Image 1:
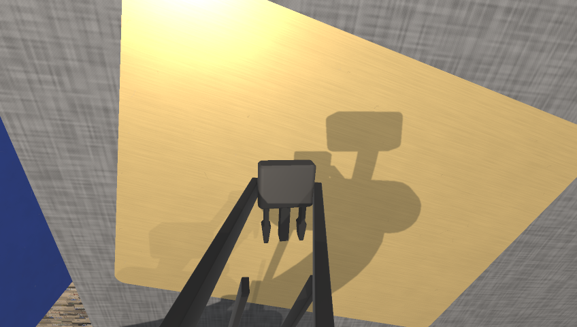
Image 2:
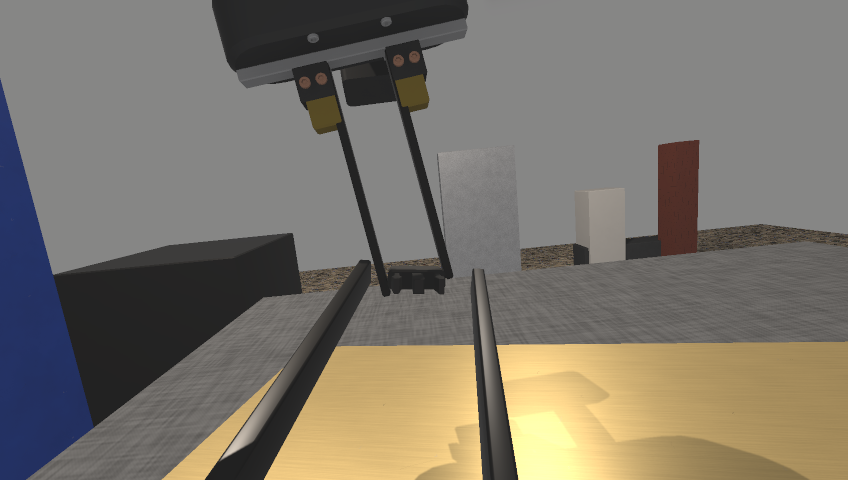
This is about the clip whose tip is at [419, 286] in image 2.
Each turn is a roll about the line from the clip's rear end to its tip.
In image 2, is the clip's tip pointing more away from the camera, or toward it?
toward
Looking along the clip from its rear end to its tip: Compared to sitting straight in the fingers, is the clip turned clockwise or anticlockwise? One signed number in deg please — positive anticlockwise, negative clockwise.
16
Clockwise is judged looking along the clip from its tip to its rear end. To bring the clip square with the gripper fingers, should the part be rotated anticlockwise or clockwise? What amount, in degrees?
16° anticlockwise
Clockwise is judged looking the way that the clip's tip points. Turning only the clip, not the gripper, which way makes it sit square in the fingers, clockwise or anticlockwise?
clockwise
